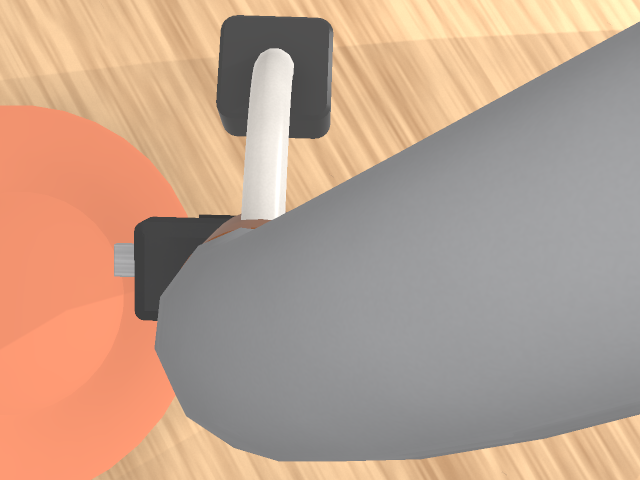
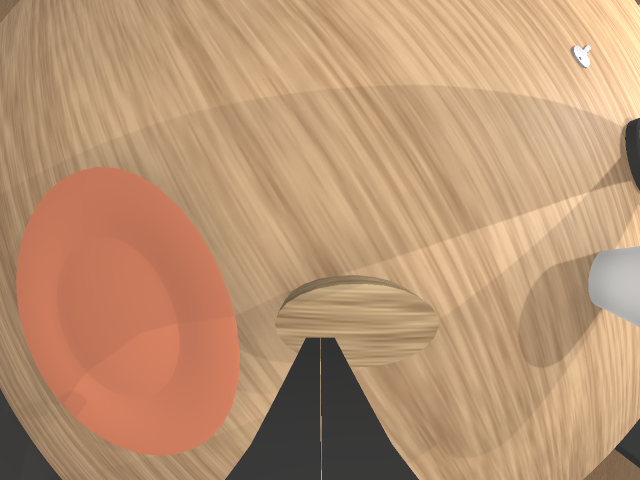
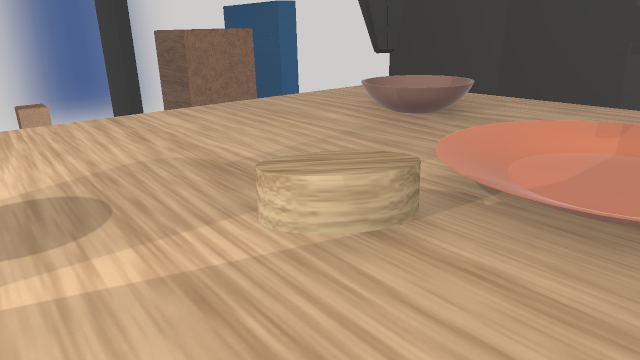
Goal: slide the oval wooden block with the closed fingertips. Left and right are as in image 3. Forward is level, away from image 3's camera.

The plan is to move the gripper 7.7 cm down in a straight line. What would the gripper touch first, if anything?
The oval wooden block
